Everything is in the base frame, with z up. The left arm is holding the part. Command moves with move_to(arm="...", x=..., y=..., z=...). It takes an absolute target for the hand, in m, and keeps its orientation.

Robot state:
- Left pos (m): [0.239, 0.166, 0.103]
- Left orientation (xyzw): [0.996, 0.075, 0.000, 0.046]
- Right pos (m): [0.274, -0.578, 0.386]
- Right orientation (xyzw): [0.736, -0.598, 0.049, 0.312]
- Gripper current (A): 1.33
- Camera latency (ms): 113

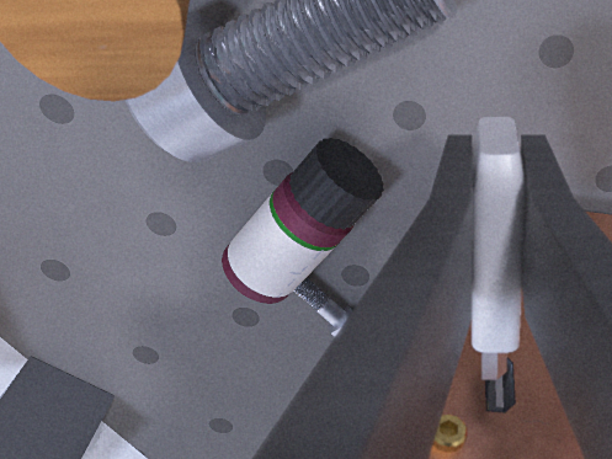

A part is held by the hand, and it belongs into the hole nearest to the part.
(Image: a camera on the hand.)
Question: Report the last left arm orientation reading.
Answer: [0.996, 0.075, 0.000, 0.046]
